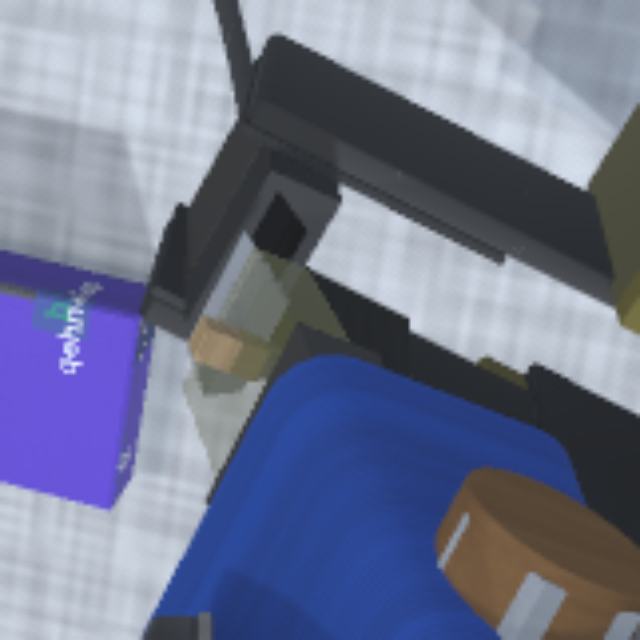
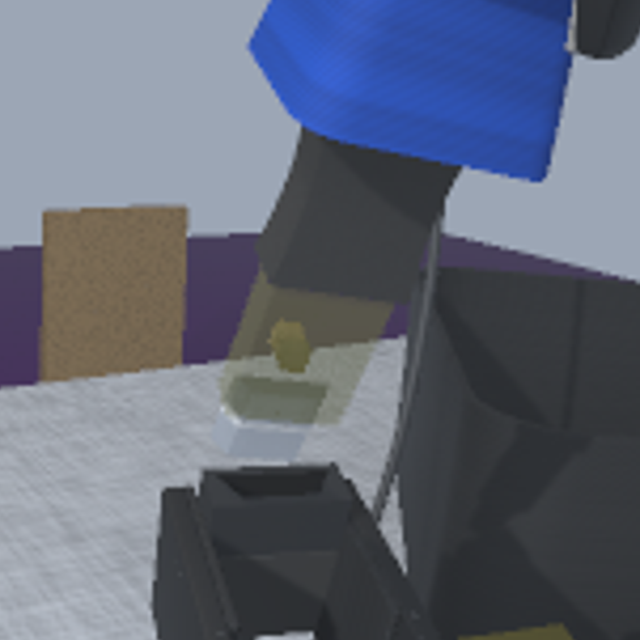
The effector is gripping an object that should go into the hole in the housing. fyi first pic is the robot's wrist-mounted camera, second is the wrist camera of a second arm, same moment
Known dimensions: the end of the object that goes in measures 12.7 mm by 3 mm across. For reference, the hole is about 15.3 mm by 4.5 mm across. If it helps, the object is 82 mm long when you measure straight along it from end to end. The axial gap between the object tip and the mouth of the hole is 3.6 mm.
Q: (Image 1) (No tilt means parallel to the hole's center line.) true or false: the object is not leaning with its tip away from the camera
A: false

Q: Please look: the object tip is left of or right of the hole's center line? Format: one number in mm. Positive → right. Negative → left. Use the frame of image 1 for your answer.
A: -3.4

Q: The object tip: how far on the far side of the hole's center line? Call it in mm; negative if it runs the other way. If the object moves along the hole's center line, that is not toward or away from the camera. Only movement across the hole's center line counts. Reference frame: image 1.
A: 1.0

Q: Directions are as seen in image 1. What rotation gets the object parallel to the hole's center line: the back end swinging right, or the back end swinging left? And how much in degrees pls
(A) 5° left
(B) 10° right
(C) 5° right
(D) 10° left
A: D

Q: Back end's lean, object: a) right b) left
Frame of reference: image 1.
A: a

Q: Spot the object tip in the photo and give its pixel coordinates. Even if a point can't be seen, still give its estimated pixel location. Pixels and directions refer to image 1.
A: [228, 293]

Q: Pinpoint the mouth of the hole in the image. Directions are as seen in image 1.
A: [262, 264]

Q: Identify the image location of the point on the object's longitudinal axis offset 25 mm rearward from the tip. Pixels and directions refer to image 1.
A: [286, 416]

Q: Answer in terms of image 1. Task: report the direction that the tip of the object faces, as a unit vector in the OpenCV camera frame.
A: [-0.19, -0.28, 0.94]

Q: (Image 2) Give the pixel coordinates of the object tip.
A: [258, 450]

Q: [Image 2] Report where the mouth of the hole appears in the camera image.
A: [277, 484]

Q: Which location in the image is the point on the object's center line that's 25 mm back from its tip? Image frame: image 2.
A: [326, 289]

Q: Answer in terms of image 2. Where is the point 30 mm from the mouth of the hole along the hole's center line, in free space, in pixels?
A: [316, 272]

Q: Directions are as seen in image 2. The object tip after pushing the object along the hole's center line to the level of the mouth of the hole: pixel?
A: [254, 473]

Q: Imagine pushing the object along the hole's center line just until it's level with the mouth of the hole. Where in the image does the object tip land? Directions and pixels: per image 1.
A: [227, 275]
